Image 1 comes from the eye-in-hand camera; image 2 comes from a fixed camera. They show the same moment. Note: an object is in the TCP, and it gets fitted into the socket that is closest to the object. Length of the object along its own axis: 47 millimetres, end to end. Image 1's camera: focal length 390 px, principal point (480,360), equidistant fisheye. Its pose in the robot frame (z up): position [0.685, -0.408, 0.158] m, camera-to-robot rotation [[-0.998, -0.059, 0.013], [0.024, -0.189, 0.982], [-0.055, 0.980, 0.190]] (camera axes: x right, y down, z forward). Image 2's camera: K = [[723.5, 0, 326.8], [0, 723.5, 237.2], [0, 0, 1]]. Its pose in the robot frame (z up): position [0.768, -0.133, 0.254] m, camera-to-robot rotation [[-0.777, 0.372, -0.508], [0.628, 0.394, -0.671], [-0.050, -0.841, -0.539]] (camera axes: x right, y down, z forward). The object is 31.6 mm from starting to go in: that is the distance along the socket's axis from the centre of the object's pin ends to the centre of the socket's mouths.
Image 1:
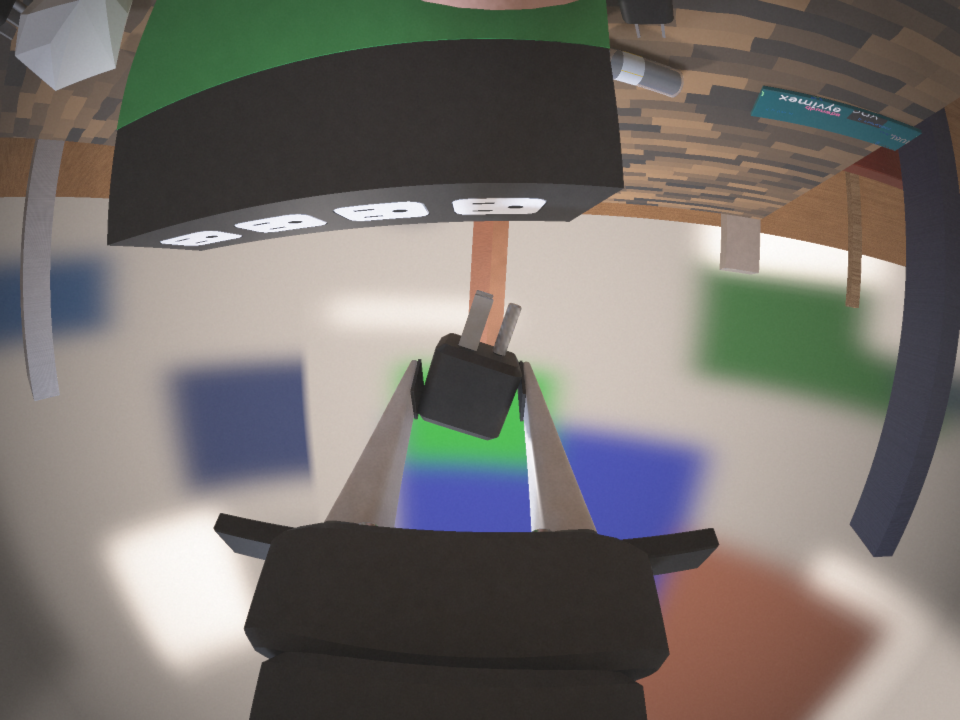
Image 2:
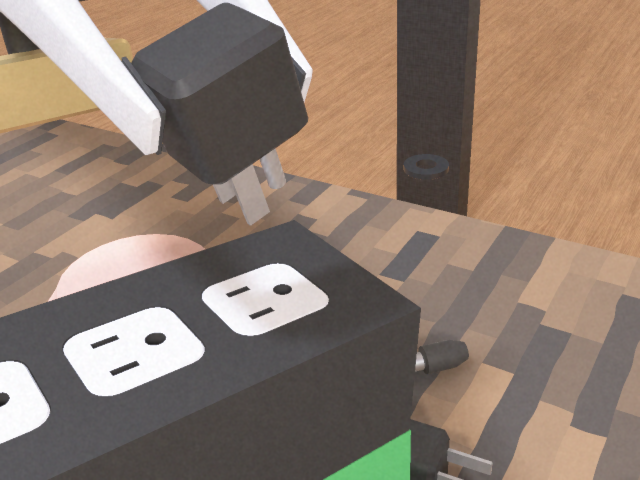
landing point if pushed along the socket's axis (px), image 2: (264,296)

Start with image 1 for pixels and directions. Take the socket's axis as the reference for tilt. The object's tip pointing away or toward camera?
toward

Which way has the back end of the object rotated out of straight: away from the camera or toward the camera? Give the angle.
Away from the camera, 4°
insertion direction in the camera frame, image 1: [-0.02, -0.98, -0.19]
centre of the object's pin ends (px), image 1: (499,299)
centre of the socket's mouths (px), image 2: (265,296)
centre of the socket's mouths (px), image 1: (498,207)

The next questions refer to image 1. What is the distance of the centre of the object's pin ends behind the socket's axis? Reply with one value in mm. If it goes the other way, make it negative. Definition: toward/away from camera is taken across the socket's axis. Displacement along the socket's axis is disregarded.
0.0
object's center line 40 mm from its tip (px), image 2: (212,66)
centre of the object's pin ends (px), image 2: (260,196)
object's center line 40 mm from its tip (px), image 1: (463,403)
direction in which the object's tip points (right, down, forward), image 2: [0.20, 0.68, 0.71]
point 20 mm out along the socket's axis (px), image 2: (262,234)
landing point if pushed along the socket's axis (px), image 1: (497,207)

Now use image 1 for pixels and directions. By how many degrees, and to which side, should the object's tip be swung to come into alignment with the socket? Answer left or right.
20 degrees, left
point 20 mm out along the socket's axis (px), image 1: (499,264)

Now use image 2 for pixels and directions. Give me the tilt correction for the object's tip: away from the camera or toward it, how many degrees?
Toward the camera, 15°
